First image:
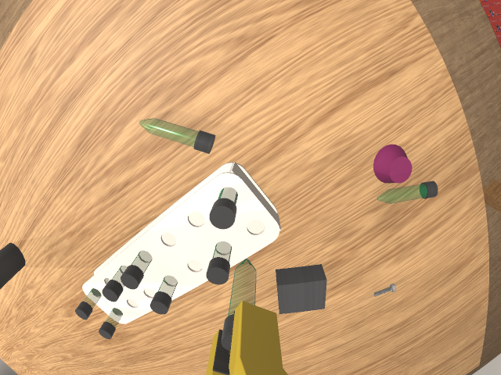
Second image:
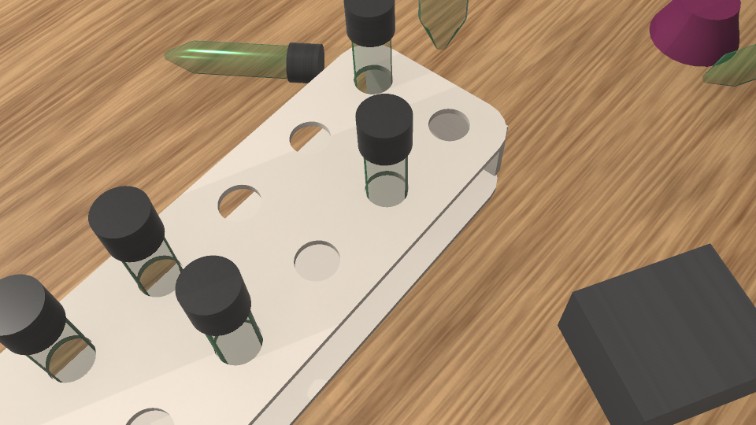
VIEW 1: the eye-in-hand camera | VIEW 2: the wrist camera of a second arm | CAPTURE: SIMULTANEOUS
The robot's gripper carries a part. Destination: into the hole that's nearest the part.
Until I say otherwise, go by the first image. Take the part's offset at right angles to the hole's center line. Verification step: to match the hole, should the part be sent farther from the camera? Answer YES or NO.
NO
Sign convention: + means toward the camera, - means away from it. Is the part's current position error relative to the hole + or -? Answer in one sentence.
The error is -.
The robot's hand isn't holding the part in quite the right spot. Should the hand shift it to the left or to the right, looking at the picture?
It should shift it to the right.
